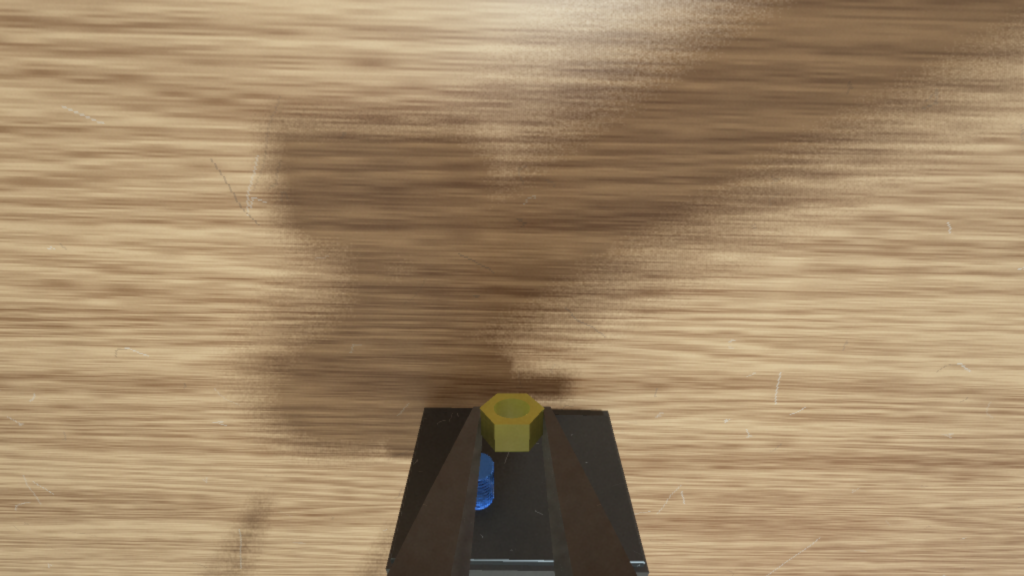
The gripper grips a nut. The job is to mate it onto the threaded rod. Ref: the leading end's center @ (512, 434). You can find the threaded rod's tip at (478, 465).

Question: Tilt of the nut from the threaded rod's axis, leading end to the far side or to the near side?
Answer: near side
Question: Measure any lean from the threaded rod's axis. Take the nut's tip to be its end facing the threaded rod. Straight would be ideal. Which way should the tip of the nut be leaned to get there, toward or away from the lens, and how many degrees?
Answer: Away from the lens, 17°
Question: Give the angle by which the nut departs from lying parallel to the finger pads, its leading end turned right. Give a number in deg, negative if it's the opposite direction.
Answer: 0
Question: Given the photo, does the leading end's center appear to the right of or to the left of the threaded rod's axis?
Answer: right
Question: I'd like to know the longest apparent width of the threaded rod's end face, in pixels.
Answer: 31 px
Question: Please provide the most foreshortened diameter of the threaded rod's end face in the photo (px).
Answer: 28 px
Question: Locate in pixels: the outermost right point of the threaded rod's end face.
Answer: (493, 465)
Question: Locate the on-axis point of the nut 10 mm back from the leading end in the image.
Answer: (512, 408)
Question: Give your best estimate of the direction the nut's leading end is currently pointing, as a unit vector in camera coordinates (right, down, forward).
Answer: [0.00, 0.97, 0.25]
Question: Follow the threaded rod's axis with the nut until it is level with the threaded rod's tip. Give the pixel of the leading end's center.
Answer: (510, 465)
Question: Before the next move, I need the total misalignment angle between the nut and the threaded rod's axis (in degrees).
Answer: 17°
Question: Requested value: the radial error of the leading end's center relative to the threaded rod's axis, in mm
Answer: 12 mm
